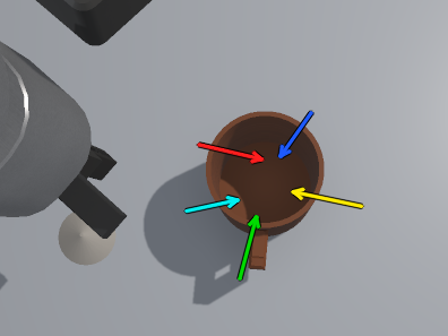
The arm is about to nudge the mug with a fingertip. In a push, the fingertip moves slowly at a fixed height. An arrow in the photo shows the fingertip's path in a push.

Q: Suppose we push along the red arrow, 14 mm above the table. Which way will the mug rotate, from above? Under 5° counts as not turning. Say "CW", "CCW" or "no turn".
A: CW
